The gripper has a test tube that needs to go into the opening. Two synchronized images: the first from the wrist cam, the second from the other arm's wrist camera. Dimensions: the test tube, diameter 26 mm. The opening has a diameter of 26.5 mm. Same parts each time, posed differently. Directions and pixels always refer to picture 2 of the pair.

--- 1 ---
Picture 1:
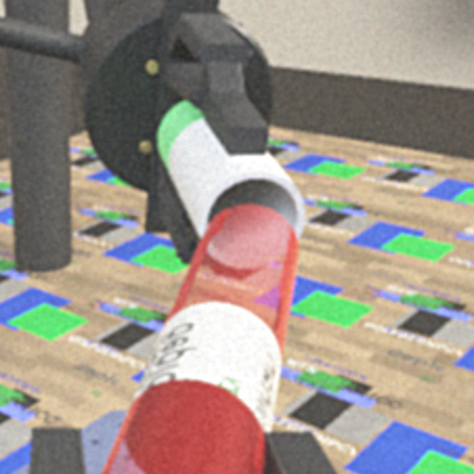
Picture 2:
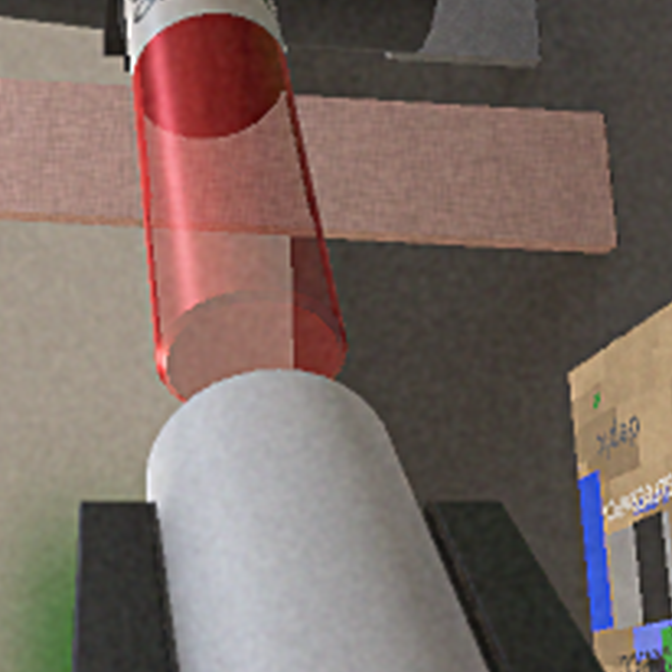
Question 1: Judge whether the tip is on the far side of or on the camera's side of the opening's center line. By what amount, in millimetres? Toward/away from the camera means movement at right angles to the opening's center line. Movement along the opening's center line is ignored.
Camera's side, 5.1 mm
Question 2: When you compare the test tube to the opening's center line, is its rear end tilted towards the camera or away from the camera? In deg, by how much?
Towards, 18°
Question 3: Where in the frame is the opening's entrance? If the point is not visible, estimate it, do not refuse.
(269, 477)
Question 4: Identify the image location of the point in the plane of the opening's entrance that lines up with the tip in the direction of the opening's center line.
(274, 440)
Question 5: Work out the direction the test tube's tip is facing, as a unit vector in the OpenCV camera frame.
[0.00, 0.70, -0.71]
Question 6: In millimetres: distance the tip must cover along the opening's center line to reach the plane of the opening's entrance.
20.3 mm

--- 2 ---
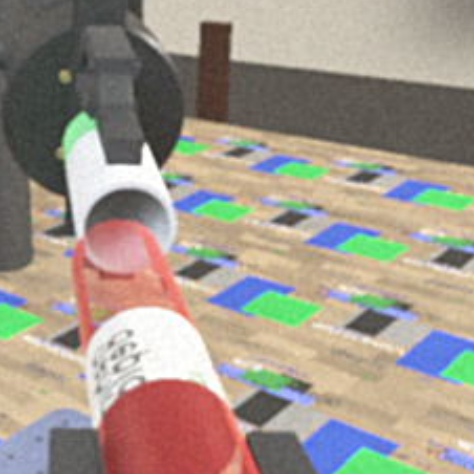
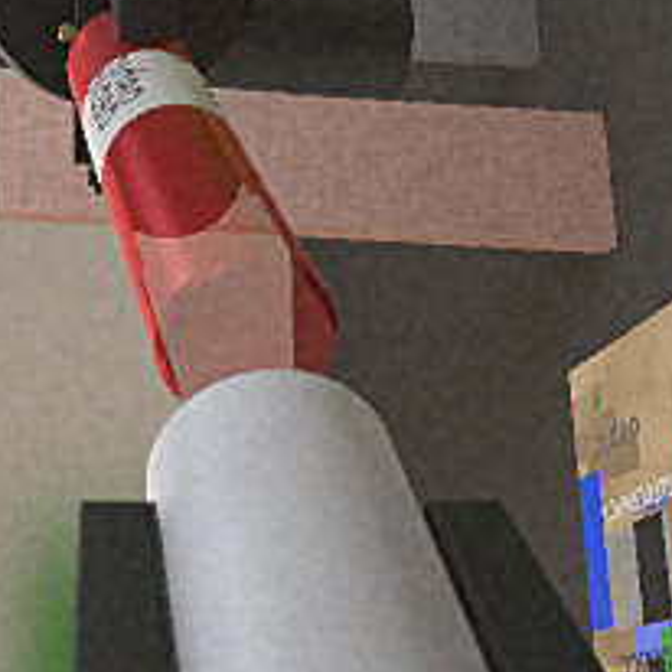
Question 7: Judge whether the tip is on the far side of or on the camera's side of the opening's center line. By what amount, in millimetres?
Camera's side, 5.2 mm
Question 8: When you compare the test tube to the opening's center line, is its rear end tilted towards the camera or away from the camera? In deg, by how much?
Towards, 2°
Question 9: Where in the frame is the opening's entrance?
(269, 477)
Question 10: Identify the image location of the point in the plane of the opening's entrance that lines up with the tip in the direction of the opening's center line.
(275, 439)
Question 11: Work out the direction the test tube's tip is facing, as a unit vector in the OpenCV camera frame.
[0.07, 0.44, -0.89]
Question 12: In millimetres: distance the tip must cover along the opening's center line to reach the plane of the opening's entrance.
25.3 mm

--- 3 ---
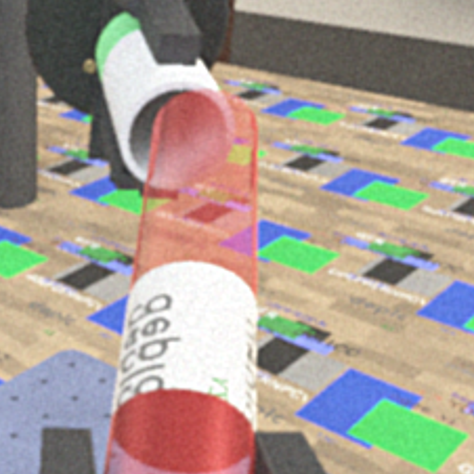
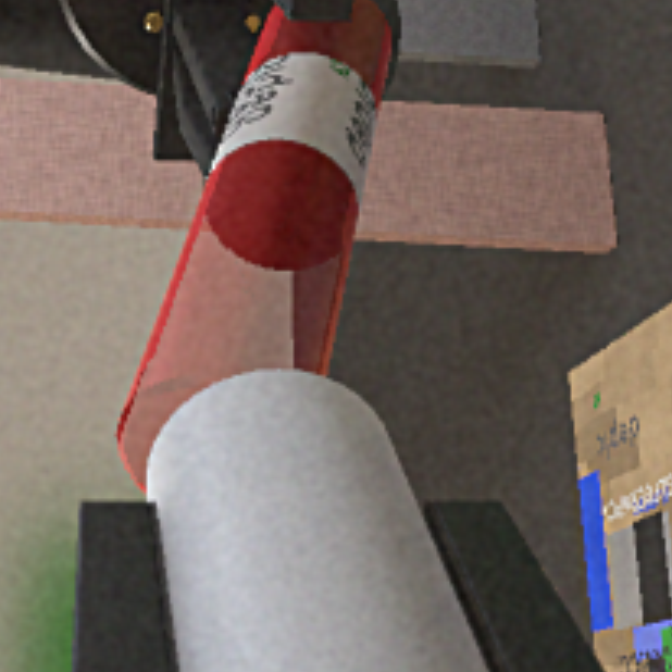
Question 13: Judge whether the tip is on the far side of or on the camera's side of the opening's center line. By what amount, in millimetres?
Far side, 2.8 mm
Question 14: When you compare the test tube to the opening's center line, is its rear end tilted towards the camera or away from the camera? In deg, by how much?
Towards, 6°
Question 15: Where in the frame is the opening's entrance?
(269, 477)
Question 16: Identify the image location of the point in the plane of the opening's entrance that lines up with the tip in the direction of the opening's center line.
(219, 507)
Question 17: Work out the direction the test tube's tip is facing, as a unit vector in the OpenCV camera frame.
[-0.28, 0.56, -0.78]
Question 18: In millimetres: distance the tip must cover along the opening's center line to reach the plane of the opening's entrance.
11.5 mm

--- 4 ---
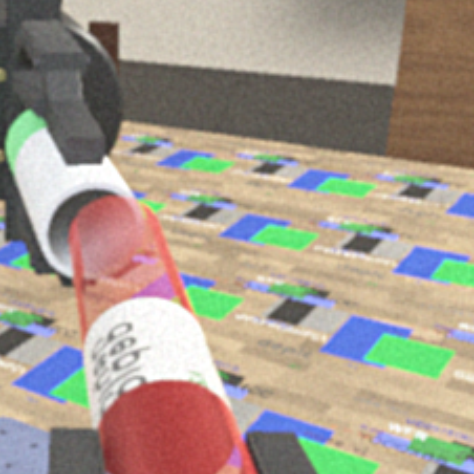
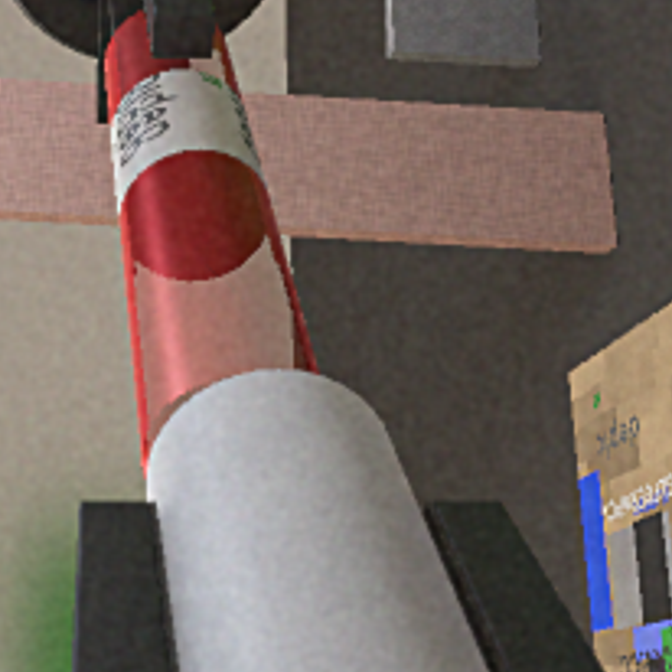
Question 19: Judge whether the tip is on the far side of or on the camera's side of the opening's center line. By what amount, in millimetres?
Far side, 3.4 mm
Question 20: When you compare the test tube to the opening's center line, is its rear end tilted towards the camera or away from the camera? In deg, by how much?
Towards, 7°
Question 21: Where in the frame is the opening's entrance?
(269, 477)
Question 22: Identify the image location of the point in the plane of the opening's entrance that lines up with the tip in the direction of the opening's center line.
(251, 505)
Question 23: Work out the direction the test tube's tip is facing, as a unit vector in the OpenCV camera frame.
[0.00, 0.54, -0.84]
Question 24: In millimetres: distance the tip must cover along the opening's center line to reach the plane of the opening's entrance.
10.7 mm

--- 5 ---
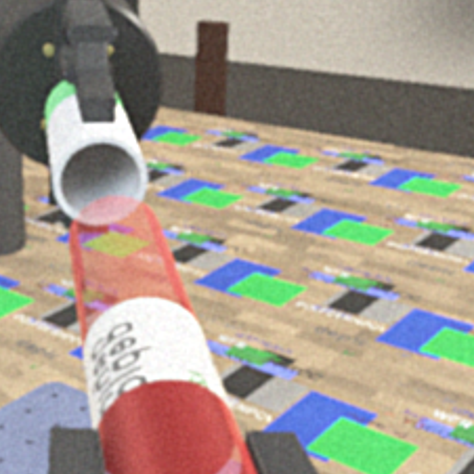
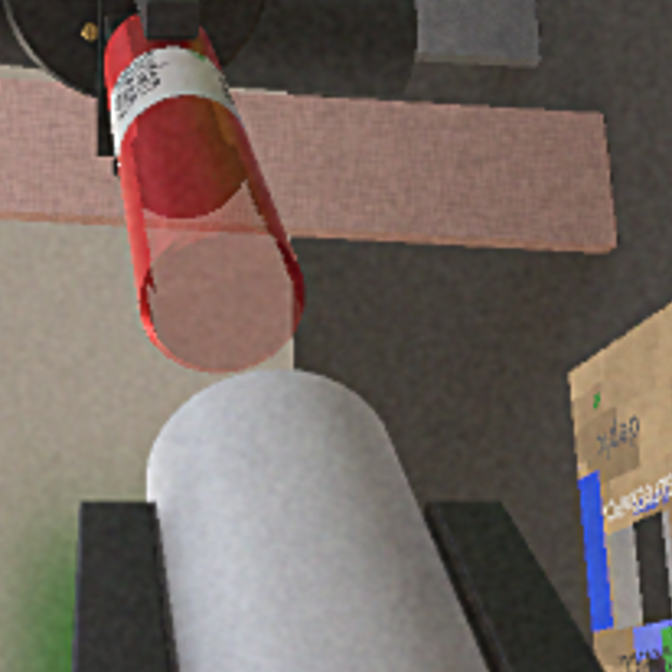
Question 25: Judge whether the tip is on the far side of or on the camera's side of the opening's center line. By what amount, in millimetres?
0.0 mm
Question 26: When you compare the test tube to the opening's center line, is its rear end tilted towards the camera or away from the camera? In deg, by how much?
0°
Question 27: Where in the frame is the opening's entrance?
(269, 477)
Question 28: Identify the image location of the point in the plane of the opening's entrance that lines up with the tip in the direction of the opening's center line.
(269, 477)
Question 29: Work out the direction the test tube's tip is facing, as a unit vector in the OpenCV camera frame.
[0.00, 0.43, -0.90]
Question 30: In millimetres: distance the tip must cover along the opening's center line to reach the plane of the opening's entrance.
48.7 mm
